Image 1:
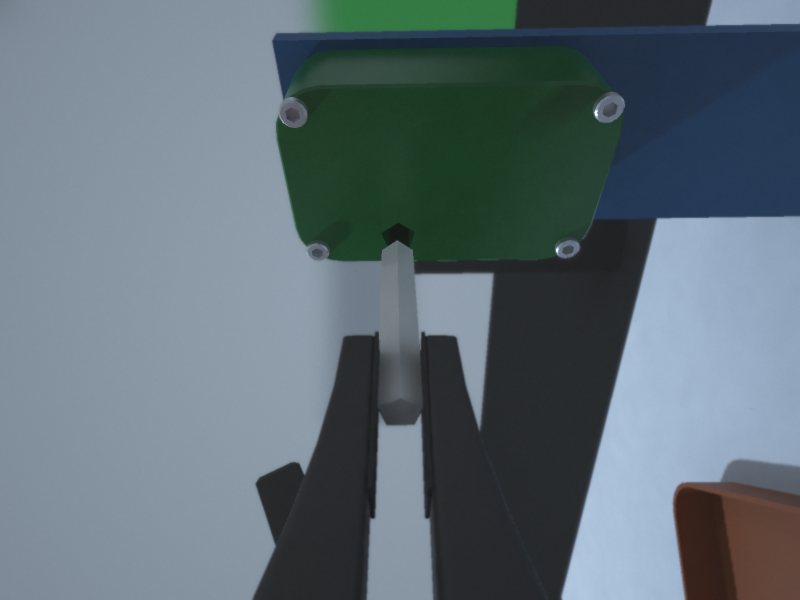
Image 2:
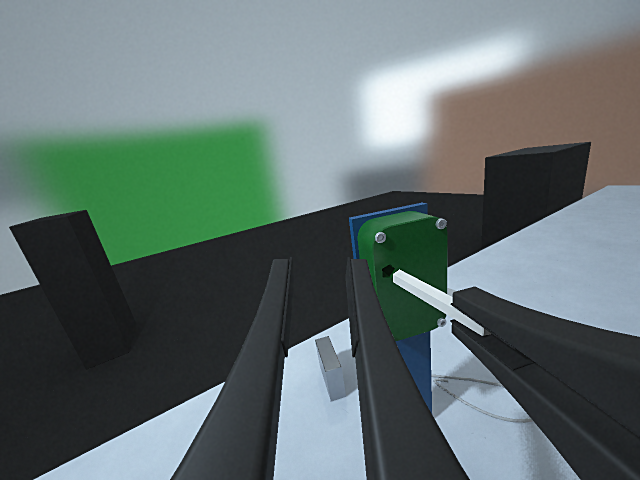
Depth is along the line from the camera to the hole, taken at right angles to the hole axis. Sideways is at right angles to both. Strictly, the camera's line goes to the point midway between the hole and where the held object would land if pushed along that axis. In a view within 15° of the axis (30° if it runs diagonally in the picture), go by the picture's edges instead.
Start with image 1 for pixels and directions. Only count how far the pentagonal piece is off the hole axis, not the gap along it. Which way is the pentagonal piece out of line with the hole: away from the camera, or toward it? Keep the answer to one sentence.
It is out of line toward the camera.

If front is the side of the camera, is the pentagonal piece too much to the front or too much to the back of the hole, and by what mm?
Too much to the front, 1.2 mm.

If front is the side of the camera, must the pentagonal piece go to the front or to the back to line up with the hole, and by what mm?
To the back, 1.2 mm.

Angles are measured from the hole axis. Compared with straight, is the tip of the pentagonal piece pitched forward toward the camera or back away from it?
The tip is pitched back away from the camera.

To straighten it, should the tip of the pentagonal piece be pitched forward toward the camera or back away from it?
The tip should be pitched forward toward the camera.

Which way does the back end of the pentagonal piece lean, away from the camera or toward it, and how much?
Toward the camera, 9.5 degrees.
